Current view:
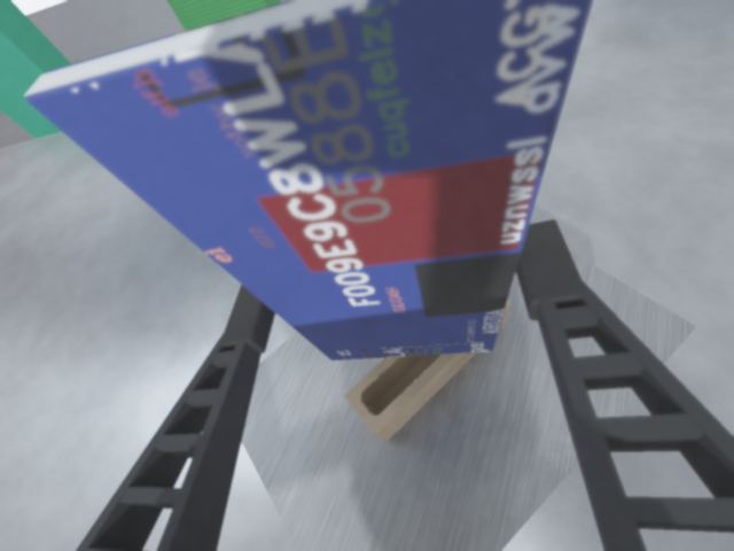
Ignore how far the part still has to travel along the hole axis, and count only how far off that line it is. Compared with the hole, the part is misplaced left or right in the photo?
Left

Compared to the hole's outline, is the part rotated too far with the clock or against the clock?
with

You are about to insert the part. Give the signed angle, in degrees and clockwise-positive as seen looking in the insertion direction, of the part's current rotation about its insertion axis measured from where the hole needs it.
+40°

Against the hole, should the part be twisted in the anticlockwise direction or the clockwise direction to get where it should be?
anticlockwise
